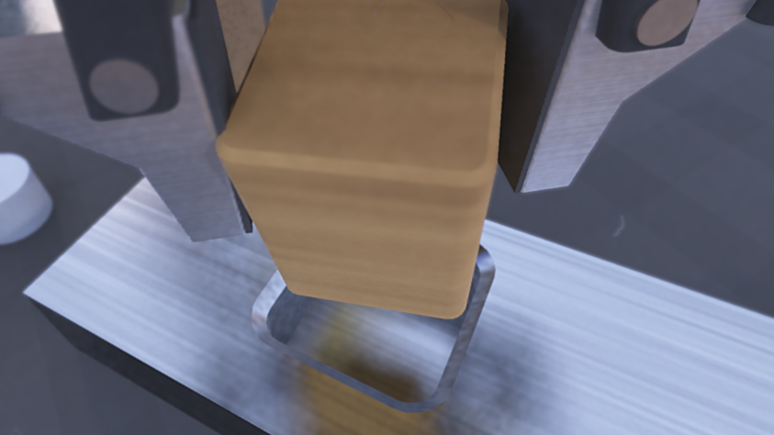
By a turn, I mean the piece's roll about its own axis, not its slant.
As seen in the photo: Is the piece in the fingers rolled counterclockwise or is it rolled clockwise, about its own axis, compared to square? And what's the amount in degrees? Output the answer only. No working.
Clockwise, 22.3 degrees

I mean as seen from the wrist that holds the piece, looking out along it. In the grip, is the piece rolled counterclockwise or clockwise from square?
Clockwise

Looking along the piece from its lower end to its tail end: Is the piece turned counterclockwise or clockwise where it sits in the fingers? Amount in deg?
Counterclockwise, 22.3 degrees

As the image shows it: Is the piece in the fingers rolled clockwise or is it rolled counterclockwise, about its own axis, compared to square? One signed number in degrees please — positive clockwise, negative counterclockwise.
+22.3
